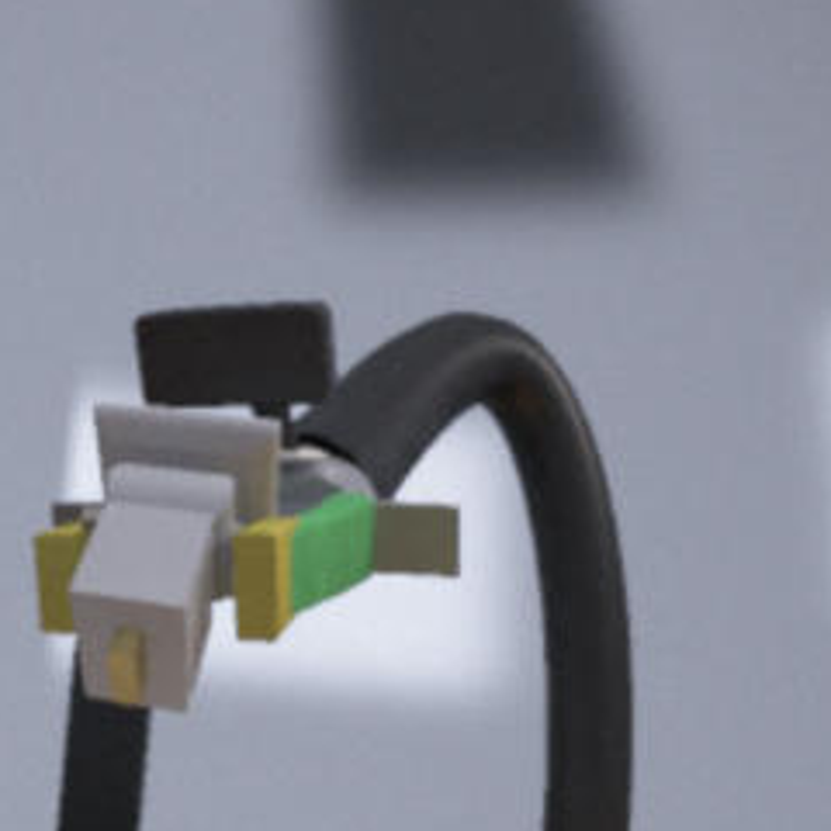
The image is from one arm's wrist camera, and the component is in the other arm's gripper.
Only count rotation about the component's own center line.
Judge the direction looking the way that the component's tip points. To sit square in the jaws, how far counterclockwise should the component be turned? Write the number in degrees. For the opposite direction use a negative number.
-10.3

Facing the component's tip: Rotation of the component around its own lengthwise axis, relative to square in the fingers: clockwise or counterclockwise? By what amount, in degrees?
Clockwise, 10.3°
